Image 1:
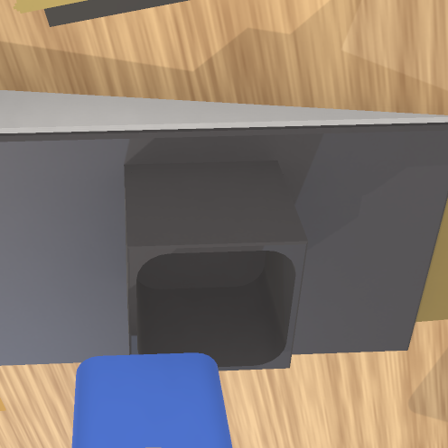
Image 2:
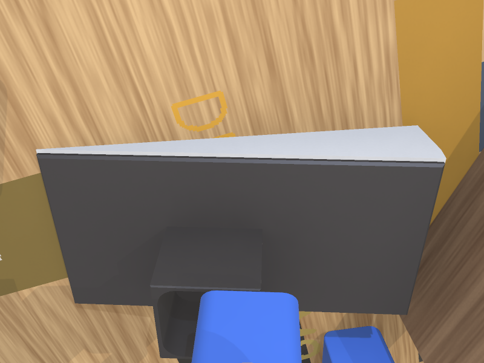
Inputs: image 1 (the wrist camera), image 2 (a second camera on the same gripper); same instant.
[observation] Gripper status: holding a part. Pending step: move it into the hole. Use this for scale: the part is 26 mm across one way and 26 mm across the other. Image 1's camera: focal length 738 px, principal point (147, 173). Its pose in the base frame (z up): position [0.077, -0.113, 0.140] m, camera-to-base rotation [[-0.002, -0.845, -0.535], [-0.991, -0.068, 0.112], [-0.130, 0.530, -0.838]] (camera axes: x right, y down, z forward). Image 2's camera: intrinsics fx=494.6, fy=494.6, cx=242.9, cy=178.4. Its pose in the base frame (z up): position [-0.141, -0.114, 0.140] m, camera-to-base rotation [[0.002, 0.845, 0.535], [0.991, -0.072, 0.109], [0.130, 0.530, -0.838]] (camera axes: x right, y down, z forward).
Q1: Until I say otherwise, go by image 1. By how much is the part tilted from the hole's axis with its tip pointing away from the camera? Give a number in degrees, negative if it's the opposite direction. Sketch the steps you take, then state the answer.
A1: If it were straight, the part would be seen about 50° from end-on
It's seen about 45° from end-on
Its tail end leans 50 - 45 = 5° towards the camera, so its tip points away from the camera
=> 5
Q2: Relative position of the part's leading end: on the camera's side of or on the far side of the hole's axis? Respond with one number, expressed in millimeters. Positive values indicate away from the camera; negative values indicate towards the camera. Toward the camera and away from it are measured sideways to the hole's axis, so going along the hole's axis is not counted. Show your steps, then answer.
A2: Image 1: tip at (147, 405), hole at (214, 312)
Image 2: tip at (249, 321), hole at (207, 326)
Let g be the gap along the axis, d the offset away from image 1's camera, and s the offset to the right in image 1
s ≈ -14.6 mm
In image 1 it looks 14.9 mm out along the axis: 0.69 g + 0.72 d + 0.05 s = 14.9
In image 2 it looks -2.7 mm out along the axis: 0.76 g - 0.63 d + 0.15 s = -2.7
Solving: g = 9.7 mm, d = 12.5 mm
=> 12.5
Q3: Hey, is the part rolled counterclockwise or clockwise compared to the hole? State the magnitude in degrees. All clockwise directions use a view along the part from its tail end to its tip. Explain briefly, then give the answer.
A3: Across its tip, its midline runs from (80, 408) to (213, 403)
Matched to the hole, that would run from (80, 408) to (213, 403)
So it's rolled about 0°
=> 0°
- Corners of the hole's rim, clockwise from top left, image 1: (136, 254), (299, 249), (283, 364), (137, 370)
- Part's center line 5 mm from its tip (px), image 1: (148, 426)
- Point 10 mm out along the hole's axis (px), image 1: (221, 351)
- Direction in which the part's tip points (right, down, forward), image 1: [-0.04, -0.47, 0.88]
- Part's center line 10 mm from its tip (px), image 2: (247, 353)
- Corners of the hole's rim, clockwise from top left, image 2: (155, 290), (255, 293), (254, 359), (164, 355)
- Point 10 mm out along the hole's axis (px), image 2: (203, 353)
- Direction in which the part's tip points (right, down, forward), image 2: [0.04, -0.60, 0.80]
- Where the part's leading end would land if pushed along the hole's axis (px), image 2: (250, 295)
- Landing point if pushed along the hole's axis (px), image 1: (145, 366)
